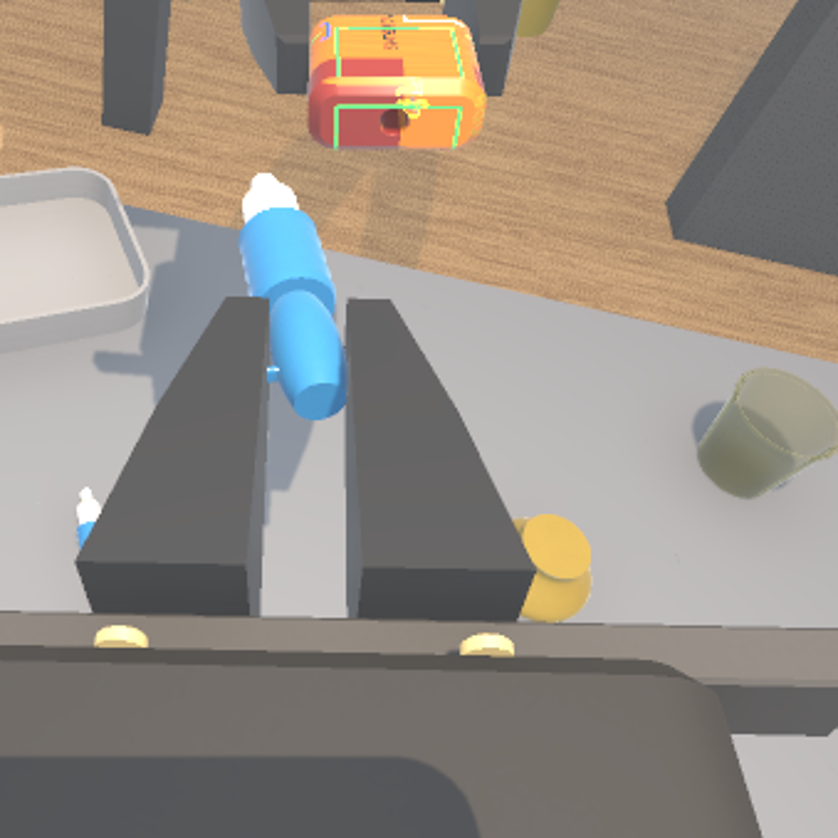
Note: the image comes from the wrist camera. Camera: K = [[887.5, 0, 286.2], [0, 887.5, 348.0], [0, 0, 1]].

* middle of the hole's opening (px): (394, 122)
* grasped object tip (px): (262, 181)
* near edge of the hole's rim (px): (395, 108)
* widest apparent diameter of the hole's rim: 31 px
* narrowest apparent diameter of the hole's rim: 26 px
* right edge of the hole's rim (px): (409, 121)
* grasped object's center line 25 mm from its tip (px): (285, 266)
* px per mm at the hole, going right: 5.9
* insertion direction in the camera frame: [0.03, -0.72, 0.69]
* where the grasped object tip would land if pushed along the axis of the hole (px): (264, 166)
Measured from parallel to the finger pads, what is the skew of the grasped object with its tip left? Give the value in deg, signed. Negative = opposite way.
11
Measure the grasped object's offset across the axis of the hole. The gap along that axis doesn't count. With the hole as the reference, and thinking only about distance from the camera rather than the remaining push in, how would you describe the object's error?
Further from the camera than the target
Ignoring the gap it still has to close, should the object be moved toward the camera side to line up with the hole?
Yes
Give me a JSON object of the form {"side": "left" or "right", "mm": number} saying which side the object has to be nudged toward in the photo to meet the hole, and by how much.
{"side": "right", "mm": 23}
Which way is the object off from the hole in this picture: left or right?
left
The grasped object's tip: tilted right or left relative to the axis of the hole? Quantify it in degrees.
11° left
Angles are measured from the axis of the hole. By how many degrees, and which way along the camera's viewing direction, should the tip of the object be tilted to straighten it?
3° toward the camera
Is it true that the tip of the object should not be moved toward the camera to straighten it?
No
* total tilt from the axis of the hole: 11°
